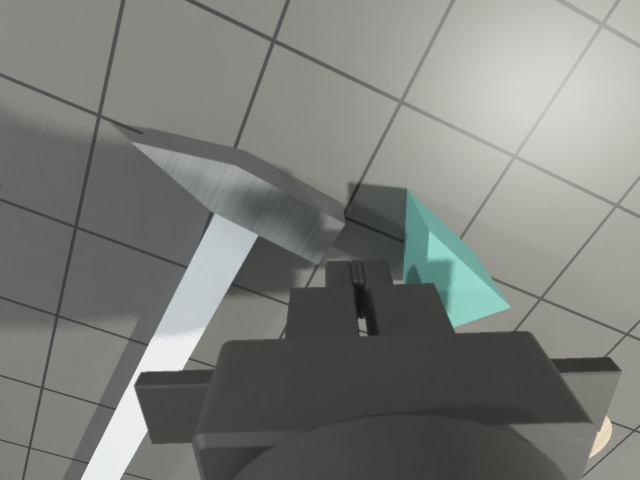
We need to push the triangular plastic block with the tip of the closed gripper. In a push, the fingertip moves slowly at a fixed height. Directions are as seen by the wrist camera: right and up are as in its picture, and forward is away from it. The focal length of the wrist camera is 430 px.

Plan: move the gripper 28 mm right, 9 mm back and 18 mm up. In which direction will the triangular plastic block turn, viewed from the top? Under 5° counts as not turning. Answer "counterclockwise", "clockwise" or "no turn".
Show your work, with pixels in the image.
The push goes from (356, 278) to (435, 231).
In the image, it goes mostly right.
The center of mass is at (440, 265). Projected to the push's height, it's at (445, 276).
The push's line passes above the center of mass.
Pushing right, above the center of mass, turns it clockwise.
Answer: clockwise

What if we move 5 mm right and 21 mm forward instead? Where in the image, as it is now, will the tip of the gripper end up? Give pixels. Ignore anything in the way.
(364, 273)
